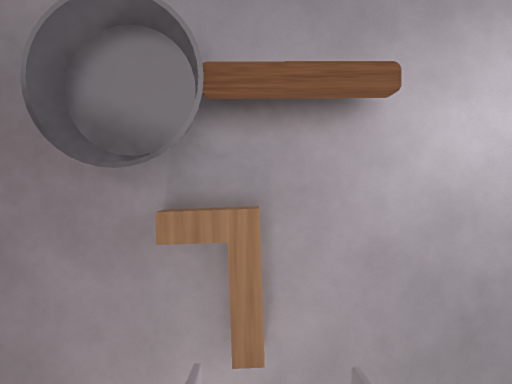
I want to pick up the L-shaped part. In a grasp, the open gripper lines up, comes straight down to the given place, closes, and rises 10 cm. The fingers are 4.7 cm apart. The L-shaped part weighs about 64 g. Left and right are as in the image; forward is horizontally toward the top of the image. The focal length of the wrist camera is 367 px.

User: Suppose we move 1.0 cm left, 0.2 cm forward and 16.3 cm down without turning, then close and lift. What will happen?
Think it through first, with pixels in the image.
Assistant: Open fingertips: [216, 261] and [278, 262]
Their height above the table: 1.2 cm
Way in: clear.
The fingers overlap it by 1.6 cm from their tips.
Width at the pads: 2.3 cm
Once gripped, the pads press on it head-on.
Weight: about 64 g
Center of mass: [230, 265], 1.2 cm horizontally from the middle of where it's gripped
The pads can hold that.
Answer: It's held firmly, and lifts cleanly.
